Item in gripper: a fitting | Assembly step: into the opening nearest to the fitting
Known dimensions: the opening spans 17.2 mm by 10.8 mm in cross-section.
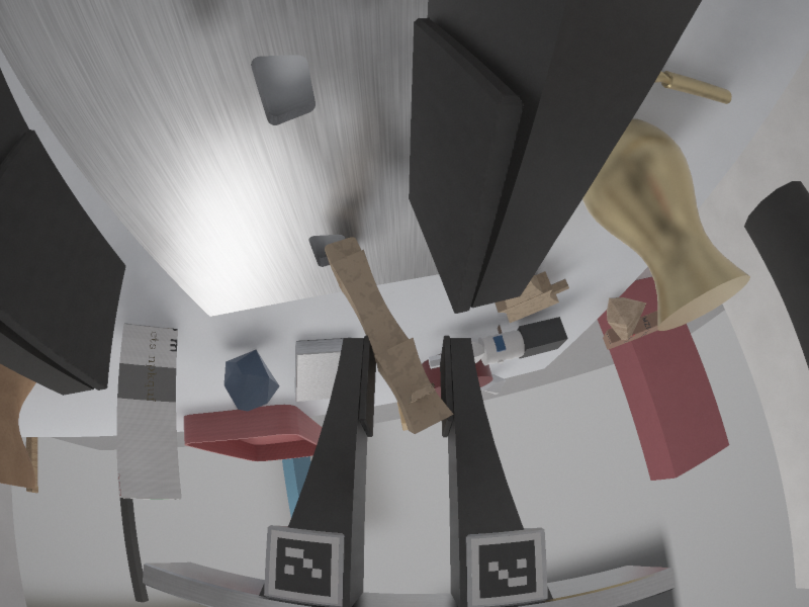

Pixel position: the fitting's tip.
[341, 251]
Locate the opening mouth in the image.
[330, 250]
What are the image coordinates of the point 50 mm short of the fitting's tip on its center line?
[417, 404]
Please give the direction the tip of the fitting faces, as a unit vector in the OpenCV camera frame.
[-0.46, -0.85, 0.26]
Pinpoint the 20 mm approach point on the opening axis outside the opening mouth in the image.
[336, 306]
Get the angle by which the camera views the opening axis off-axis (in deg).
54 degrees
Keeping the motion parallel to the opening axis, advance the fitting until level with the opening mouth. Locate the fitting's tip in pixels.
[340, 242]
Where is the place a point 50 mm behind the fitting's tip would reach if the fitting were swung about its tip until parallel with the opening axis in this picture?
[367, 417]
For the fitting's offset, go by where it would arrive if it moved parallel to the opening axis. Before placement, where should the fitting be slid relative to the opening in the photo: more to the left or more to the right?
It should be slid more to the left.
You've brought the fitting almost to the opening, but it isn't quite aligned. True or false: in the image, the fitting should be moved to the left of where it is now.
True
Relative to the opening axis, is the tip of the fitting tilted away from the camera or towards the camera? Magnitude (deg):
towards, 8 degrees
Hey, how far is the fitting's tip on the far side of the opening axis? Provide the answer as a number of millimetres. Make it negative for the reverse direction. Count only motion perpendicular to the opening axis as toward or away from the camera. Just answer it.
-3.2
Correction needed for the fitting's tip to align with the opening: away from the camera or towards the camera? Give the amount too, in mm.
away, 3.2 mm
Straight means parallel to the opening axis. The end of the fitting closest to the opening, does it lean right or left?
It leans left.
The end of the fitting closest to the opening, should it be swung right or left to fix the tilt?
It should be swung right.
